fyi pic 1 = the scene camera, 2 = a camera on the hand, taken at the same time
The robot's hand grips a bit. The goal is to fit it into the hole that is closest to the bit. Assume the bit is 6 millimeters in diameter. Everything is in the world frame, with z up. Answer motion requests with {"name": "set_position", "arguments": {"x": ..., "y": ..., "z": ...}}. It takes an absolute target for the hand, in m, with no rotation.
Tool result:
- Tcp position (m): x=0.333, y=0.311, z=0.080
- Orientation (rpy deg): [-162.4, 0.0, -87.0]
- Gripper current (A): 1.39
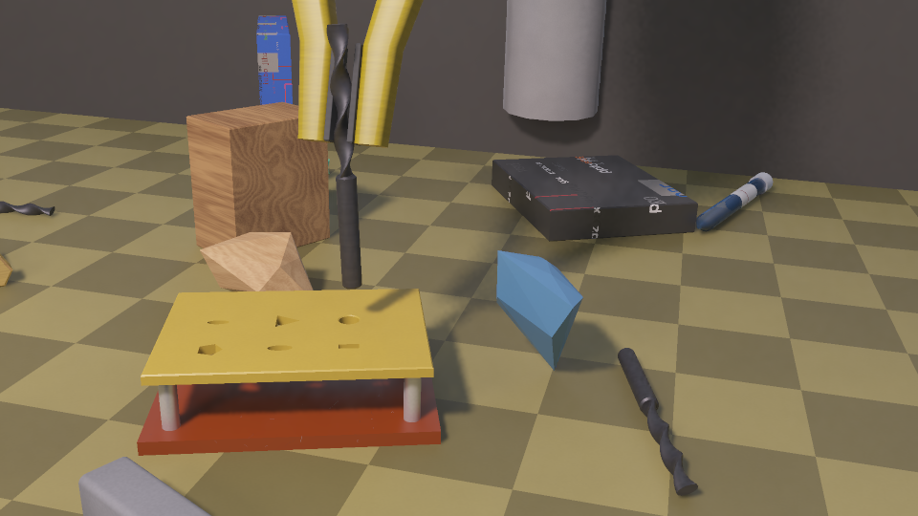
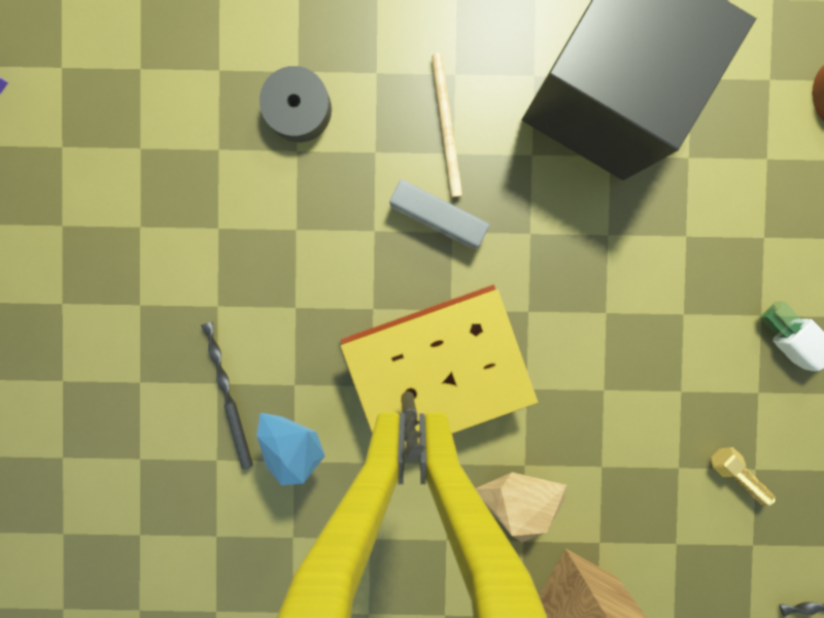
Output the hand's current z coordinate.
0.080
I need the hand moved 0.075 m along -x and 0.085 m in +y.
{"name": "set_position", "arguments": {"x": 0.258, "y": 0.396, "z": 0.080}}
